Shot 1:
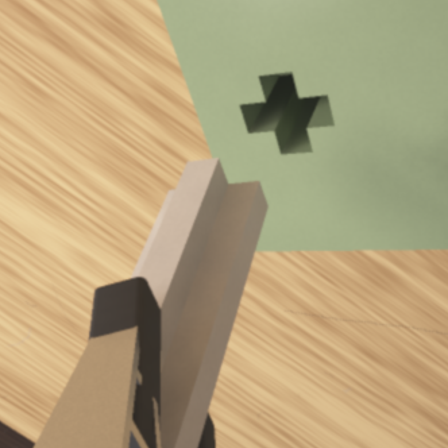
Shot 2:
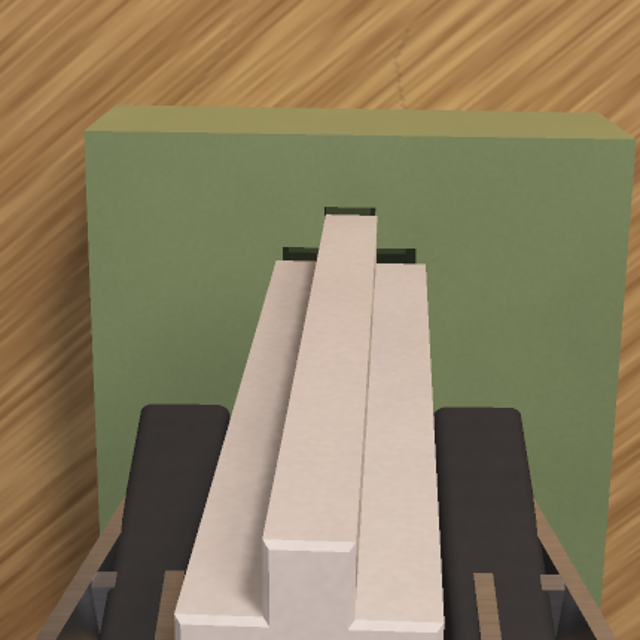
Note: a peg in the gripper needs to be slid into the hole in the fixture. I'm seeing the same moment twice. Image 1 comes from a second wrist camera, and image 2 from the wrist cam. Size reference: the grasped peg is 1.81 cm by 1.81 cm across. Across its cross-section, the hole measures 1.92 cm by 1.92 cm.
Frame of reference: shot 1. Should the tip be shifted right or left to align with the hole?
Right
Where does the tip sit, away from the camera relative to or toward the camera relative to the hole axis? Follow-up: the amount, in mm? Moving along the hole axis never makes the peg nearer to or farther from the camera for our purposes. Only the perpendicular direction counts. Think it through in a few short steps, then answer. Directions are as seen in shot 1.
Shot 1: tip at [218, 196], hole at [286, 115]
Shot 2: tip at [350, 284], hole at [349, 272]
Let g be the gap along the axis, d the offset away from shot 1's camera, and s the offset to the right in shot 1
s ≈ -4.7 mm
In shot 1 it looks 18.7 mm out along the axis: 0.58 g + 0.81 d + 0.02 s = 18.7
In shot 2 it looks 1.5 mm out along the axis: 0.27 g - 0.62 d + 0.74 s = 1.5
Solving: g = 27.1 mm, d = 3.8 mm
Final answer: 3.8 mm away
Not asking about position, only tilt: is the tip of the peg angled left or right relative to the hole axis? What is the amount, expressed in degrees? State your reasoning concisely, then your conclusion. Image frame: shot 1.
Tip at [218, 196]
30 mm back along its center line: [175, 315]
If it were straight, that would be at [159, 309]
The difference has a component of 16.6 px right
At about 6.2 px/mm, that's 16.6 / 6.2 = 2.7 mm
Its back end leans asin(2.7 / 30) = 5° that way, so its tip points left
Final answer: 5° left
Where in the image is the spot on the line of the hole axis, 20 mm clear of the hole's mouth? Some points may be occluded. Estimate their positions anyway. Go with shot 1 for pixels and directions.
[258, 171]
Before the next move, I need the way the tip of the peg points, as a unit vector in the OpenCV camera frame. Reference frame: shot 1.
[0.27, -0.70, 0.67]
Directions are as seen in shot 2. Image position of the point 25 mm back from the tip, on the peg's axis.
[341, 368]
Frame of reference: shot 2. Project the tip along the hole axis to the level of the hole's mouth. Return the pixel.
[348, 232]
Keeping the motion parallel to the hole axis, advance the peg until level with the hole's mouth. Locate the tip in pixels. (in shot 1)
[259, 118]
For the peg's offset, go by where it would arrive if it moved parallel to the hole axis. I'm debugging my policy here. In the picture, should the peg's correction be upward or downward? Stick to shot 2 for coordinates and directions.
Downward
